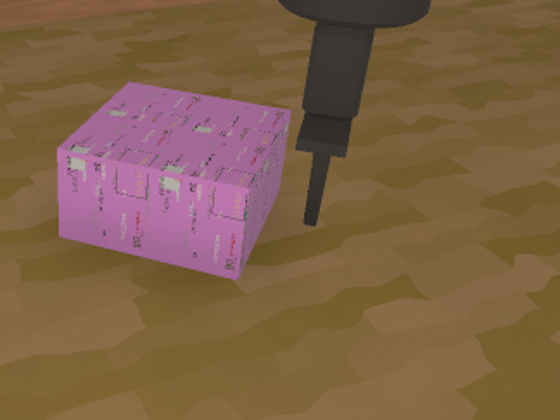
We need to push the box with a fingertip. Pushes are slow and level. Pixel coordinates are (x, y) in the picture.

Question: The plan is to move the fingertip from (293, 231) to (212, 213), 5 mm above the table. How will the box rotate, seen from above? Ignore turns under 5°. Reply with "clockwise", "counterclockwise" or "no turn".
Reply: no turn

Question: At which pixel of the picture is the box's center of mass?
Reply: (178, 171)

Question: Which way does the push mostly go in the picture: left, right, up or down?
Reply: left
